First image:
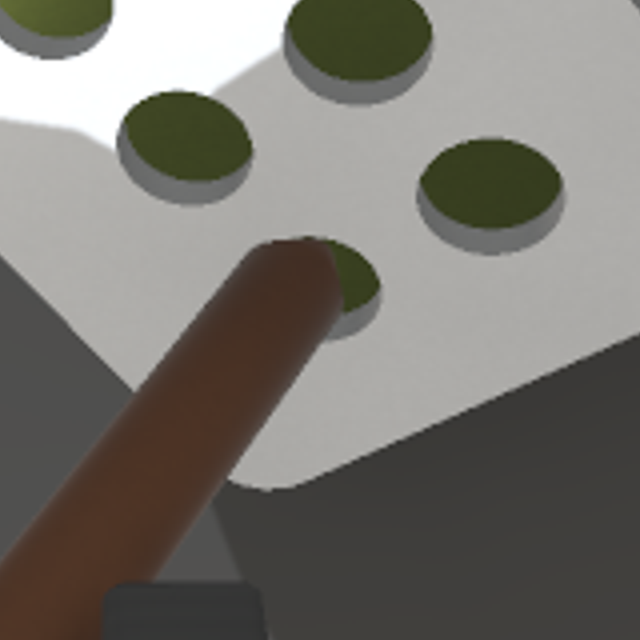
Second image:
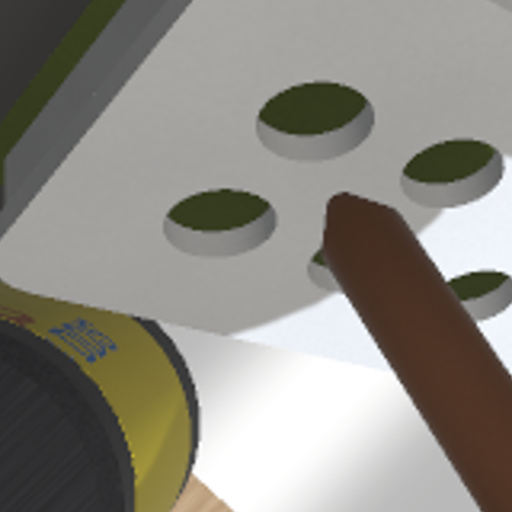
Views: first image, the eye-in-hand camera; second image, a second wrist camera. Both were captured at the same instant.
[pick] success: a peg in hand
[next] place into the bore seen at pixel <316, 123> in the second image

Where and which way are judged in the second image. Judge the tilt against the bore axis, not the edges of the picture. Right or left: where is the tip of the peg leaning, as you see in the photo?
left
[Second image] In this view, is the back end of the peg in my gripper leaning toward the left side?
No
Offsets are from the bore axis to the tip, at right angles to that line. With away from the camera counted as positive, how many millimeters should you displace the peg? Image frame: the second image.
-7.1 mm
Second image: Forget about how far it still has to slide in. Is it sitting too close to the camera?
No
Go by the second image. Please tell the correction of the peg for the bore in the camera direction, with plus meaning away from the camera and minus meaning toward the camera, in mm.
-7.1 mm
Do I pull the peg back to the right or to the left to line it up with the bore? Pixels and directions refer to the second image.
left
